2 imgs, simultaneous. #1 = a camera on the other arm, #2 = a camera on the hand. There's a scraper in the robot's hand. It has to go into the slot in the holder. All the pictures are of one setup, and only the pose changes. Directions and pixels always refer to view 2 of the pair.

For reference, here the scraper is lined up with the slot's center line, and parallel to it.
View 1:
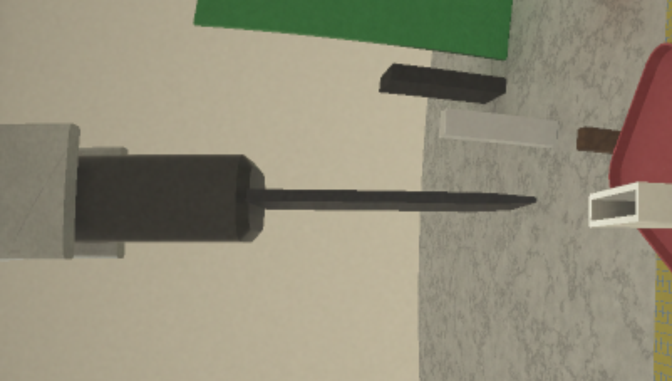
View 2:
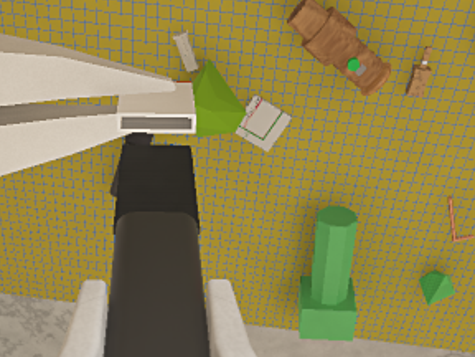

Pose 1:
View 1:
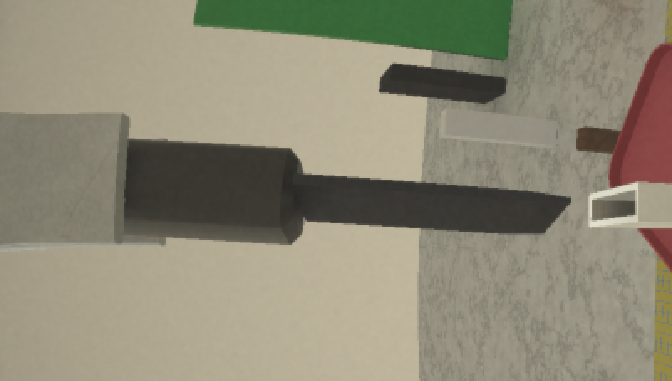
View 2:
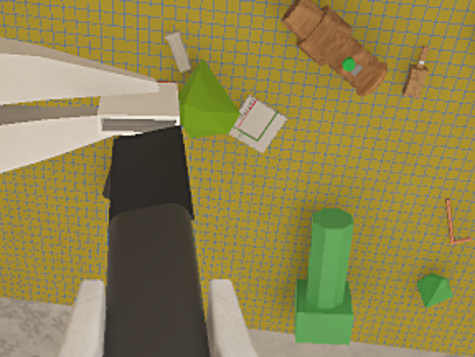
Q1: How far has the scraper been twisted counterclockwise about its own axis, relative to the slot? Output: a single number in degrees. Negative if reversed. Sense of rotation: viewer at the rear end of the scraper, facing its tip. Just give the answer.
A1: 13
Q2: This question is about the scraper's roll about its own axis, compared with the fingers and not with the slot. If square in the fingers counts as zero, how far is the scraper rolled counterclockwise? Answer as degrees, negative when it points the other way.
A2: 13
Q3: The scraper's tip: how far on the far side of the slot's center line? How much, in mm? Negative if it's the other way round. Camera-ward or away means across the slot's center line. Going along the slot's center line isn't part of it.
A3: -2.3
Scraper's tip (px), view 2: x=147, y=133
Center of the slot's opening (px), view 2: x=138, y=125

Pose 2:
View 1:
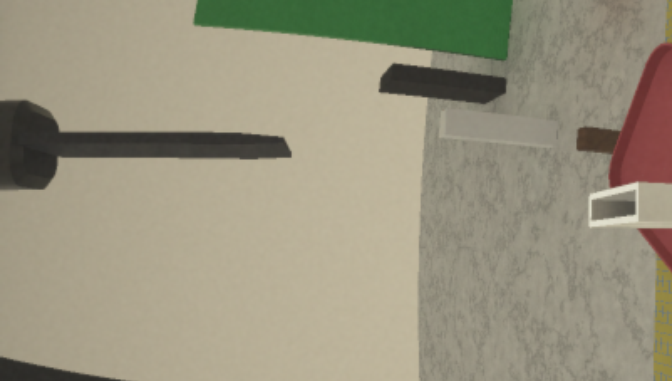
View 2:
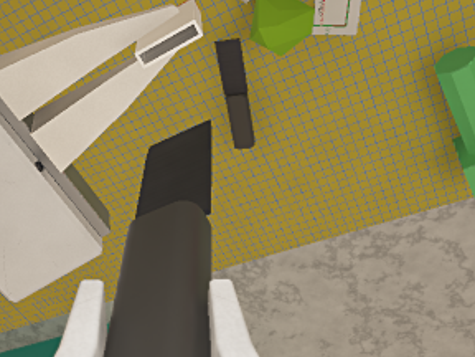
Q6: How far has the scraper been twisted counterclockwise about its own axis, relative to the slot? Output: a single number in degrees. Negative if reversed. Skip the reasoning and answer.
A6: -2
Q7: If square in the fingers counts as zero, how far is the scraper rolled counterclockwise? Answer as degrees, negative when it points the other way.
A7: 29
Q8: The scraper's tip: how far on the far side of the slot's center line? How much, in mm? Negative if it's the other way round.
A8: 8.1
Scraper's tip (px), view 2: x=179, y=134
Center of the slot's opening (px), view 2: x=168, y=44
